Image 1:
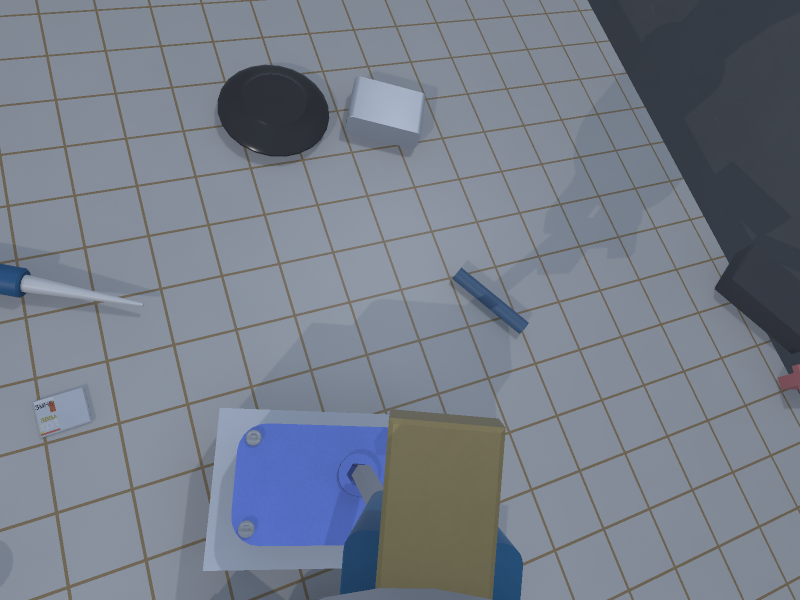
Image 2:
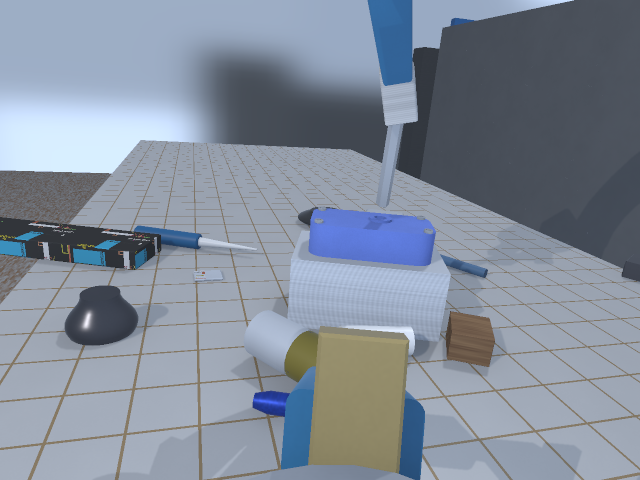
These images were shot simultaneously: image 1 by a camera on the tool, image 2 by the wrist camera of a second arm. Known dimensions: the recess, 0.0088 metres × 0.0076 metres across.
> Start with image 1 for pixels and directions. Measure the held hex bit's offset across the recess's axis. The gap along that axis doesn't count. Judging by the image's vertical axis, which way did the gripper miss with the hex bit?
Down

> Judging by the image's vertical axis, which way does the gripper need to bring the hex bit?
Up

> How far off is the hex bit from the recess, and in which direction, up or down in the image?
0.8 mm down

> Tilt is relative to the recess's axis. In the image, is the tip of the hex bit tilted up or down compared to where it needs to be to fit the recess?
up
